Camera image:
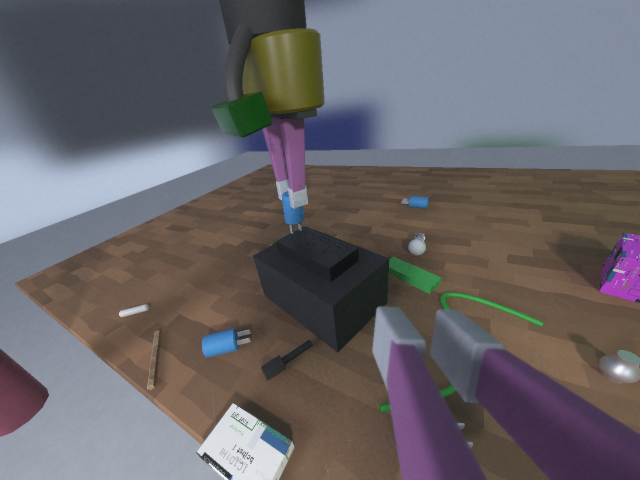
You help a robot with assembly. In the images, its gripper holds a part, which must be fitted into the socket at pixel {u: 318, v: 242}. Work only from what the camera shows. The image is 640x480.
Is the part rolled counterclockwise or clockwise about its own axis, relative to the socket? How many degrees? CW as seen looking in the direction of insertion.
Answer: Can't tell exactly from this view: somewhere between 41° clockwise and 1° clockwise. I'd look again from closer, or from another side.
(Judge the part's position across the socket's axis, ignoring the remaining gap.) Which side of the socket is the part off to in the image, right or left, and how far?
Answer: Left, 26 mm
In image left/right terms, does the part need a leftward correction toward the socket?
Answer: No
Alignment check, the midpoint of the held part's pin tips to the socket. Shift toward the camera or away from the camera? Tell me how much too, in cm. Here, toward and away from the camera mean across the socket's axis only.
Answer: Can't tell exactly from this view: probably between 4.0 cm toward and 3.0 cm toward. I'd look again from closer, or from another side.
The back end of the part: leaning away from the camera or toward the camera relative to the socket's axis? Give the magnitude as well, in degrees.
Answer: Toward, 2°
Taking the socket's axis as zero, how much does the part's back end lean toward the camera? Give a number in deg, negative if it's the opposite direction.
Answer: 2
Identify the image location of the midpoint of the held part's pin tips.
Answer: [296, 231]
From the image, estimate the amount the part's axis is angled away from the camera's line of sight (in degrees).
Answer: 60°
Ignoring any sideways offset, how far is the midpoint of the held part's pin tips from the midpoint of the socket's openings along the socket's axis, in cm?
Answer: 0.3 cm
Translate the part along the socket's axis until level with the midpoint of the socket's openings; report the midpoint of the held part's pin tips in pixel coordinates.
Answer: [296, 233]
